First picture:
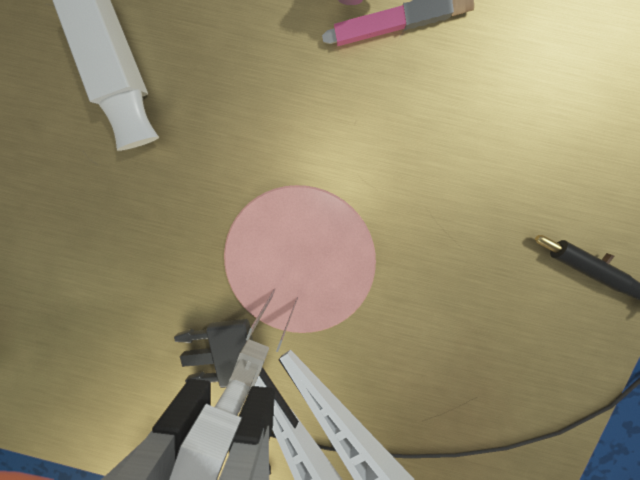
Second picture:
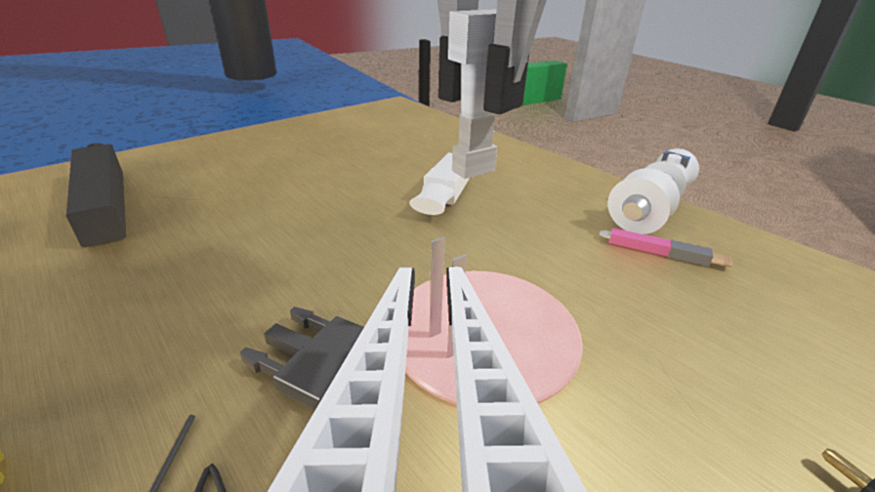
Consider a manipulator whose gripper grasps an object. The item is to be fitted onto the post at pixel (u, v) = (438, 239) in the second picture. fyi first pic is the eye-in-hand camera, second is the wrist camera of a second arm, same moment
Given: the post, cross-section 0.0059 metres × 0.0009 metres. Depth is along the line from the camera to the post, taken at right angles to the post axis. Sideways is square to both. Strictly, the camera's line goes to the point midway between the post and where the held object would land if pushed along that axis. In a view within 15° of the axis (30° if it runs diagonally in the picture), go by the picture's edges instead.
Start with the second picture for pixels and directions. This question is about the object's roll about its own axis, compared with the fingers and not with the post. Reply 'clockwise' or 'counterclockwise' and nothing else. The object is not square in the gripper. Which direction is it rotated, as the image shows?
clockwise
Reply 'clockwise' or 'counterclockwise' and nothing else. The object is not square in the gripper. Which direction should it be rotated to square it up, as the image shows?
counterclockwise
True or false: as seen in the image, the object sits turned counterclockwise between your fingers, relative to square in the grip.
False
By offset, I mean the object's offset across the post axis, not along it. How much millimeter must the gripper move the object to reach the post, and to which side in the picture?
10.7 mm to the left
